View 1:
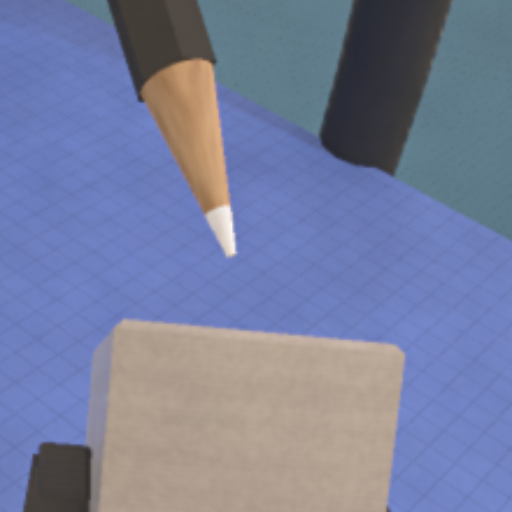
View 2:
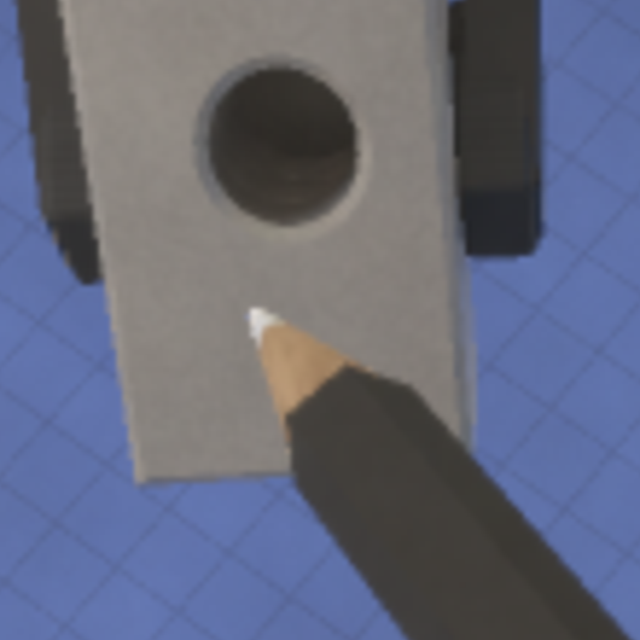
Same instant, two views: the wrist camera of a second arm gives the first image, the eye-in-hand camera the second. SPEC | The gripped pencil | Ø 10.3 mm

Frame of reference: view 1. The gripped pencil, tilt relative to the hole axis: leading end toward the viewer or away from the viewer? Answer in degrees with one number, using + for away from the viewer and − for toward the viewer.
-6
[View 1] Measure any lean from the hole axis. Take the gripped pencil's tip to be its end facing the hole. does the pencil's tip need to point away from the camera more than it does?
yes
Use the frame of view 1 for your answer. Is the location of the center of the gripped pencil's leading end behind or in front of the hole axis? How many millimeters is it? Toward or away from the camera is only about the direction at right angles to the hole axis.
9.5 mm behind
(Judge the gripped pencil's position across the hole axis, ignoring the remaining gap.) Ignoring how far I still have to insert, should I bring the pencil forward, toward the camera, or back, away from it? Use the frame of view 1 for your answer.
I should bring it forward.
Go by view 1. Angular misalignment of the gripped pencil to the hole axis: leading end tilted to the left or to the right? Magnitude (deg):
23° right
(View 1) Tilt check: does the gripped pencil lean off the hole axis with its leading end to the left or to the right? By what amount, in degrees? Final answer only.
23° right
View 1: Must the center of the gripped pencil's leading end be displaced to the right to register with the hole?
no
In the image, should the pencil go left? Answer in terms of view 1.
Yes
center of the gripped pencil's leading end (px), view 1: [231, 255]
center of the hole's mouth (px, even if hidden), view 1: [217, 341]
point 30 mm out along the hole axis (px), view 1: [245, 53]
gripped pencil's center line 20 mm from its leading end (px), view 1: [181, 95]
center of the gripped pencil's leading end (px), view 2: [255, 313]
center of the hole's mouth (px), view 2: [282, 150]
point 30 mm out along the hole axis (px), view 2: [245, 243]
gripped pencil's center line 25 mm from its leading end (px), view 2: [369, 457]
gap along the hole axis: 10.7 mm
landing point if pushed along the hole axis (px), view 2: [267, 278]
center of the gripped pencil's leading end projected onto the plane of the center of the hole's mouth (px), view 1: [222, 348]
